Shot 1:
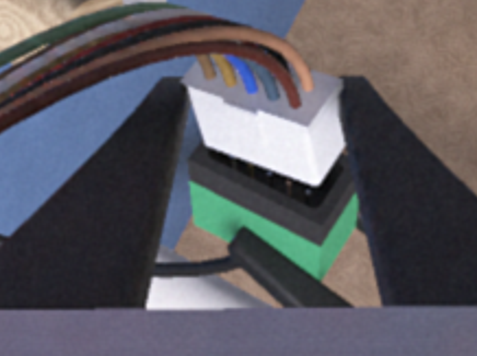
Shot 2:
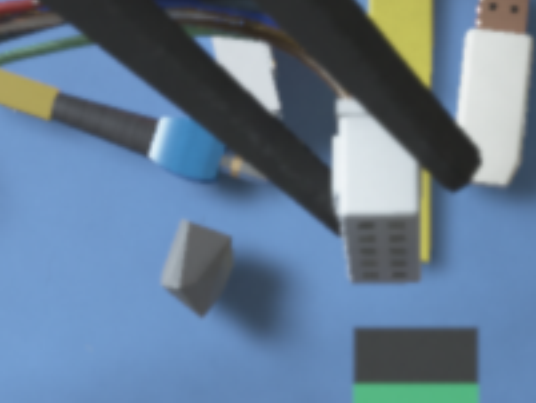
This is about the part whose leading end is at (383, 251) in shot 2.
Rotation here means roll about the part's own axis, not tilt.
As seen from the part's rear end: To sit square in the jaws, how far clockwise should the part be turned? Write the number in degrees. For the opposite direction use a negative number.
-31
